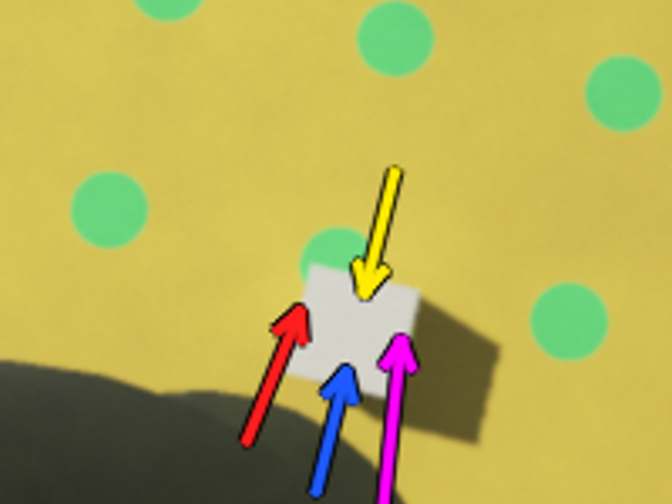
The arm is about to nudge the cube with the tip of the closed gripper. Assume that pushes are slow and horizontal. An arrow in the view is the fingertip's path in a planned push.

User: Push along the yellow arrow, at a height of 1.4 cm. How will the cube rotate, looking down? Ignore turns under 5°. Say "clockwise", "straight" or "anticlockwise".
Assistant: straight
